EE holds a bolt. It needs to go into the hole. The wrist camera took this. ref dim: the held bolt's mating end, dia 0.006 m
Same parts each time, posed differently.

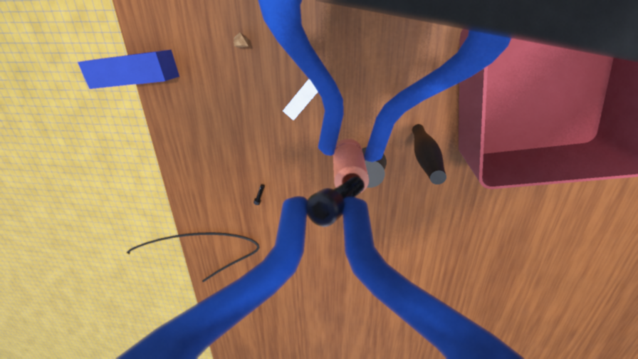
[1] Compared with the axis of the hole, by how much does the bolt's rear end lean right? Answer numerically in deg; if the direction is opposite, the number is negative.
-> -20
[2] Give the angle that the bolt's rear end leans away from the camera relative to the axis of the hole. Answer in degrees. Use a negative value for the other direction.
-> -23
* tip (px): (356, 184)
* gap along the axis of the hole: 2.4 mm

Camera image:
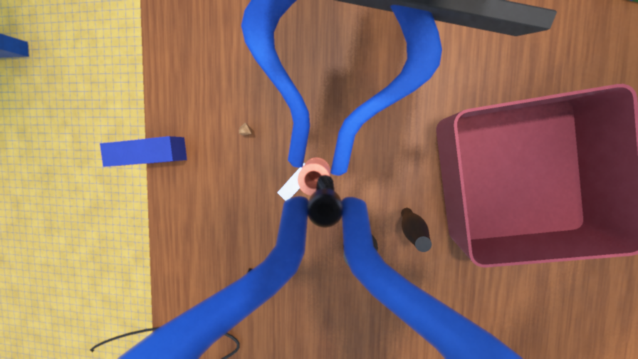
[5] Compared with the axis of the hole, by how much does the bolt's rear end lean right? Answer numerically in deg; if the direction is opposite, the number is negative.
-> 1
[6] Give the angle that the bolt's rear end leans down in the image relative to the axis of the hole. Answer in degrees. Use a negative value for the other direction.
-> 4
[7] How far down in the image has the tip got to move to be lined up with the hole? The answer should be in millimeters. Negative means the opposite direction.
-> 0.2
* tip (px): (325, 182)
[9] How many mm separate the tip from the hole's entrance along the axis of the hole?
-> Hard to tell when looking along the axis: roughly 0 to 10 mm. A look from the side would settle it.

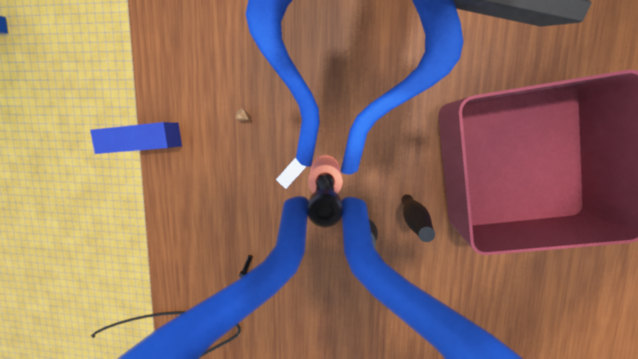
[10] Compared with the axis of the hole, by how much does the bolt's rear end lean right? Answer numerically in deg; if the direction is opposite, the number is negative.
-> 0
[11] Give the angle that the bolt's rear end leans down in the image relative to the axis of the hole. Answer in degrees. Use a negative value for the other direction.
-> 0
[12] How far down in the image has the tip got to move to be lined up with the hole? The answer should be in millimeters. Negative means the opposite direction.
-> 0.0
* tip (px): (325, 182)
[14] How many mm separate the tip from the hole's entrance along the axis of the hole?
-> Hard to tell when looking along the axis: roughly 0 to 4 mm. A look from the side would settle it.

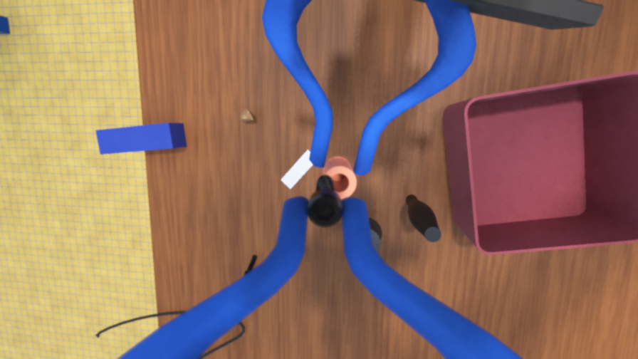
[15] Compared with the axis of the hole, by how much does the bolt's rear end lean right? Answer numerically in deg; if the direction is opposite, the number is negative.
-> 0
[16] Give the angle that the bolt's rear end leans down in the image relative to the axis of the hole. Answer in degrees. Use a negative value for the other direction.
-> 0
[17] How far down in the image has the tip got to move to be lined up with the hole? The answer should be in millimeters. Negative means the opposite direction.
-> 0.7
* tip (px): (325, 182)
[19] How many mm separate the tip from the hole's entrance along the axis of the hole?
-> Hard to tell when looking along the axis: roughly 0 to 5 mm. A look from the side would settle it.
